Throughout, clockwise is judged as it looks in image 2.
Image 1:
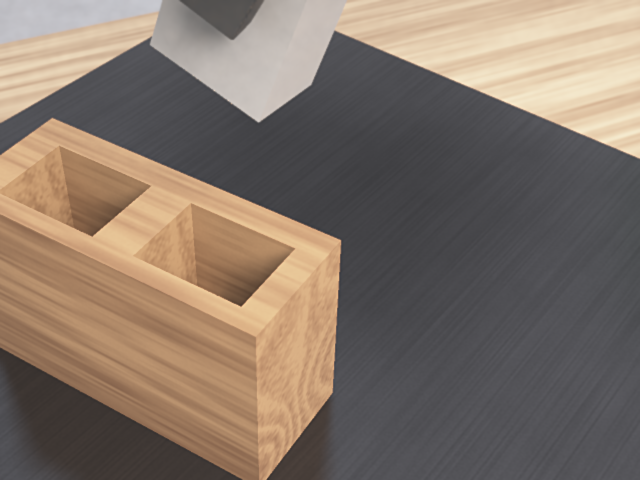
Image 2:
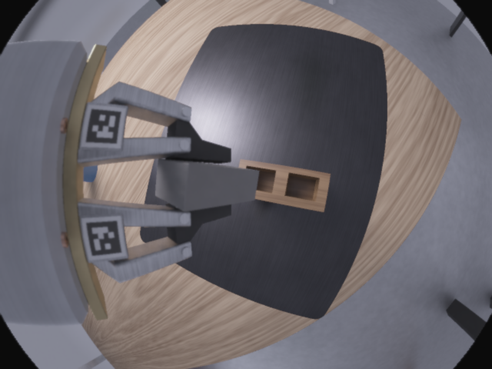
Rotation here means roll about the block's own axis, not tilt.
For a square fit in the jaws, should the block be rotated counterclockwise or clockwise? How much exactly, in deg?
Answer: 10° counterclockwise
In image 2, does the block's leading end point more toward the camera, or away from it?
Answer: away
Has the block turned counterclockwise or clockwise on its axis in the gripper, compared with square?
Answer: clockwise
